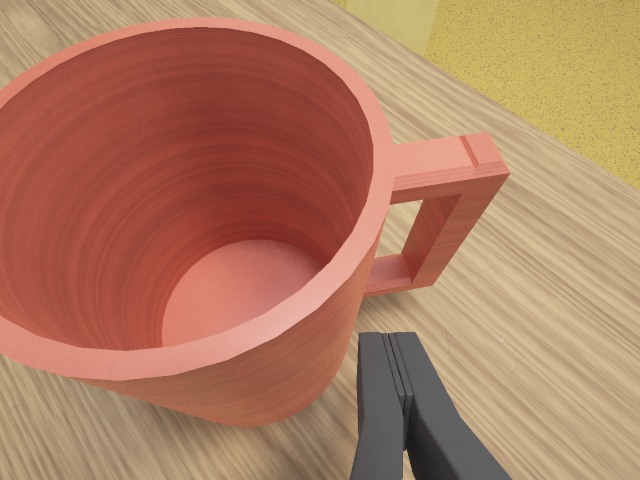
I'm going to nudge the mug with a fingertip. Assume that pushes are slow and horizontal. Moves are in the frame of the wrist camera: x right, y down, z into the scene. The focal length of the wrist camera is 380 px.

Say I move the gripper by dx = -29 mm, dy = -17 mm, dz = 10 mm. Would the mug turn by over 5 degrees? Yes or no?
No
